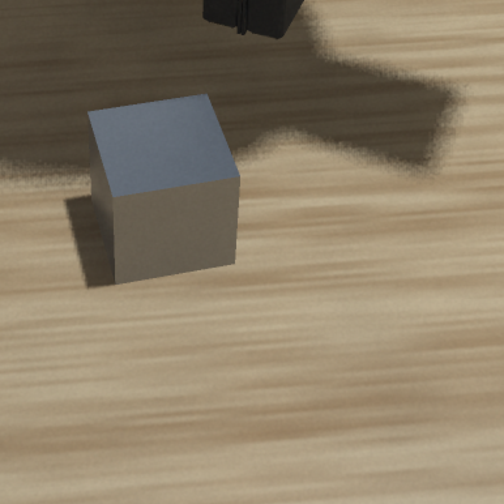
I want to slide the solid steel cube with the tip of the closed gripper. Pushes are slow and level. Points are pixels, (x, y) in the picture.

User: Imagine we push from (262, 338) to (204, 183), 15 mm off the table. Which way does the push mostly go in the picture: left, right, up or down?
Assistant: up

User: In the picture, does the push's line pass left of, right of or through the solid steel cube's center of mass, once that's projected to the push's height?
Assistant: Right of it

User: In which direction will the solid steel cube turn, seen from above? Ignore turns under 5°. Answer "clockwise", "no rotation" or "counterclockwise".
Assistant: counterclockwise
